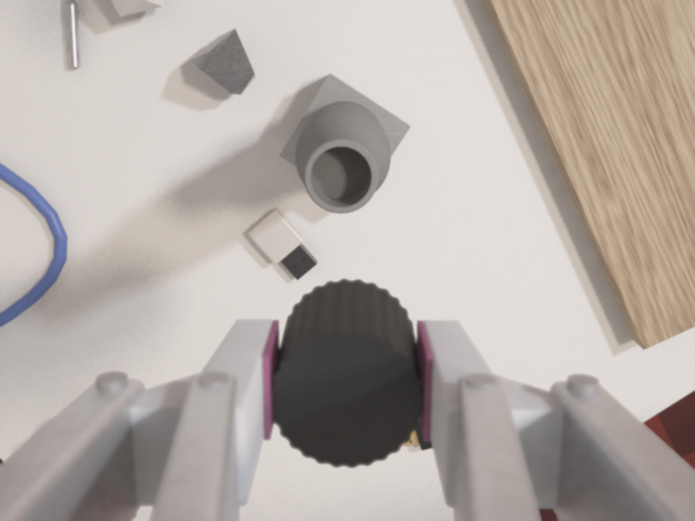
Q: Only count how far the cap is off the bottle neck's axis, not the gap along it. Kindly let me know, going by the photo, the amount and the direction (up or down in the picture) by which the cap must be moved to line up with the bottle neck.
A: Up, 26.9 mm
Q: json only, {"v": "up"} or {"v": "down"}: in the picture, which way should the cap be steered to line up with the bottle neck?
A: {"v": "up"}
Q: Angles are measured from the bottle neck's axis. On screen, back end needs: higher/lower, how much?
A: Higher, 6°
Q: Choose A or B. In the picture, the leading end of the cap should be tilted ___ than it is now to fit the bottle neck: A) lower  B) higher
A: A
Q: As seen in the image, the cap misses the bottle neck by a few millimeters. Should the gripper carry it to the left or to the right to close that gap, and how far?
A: To the left, 2.3 mm
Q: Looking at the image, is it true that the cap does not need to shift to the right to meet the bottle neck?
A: Yes
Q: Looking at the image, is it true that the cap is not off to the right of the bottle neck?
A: No
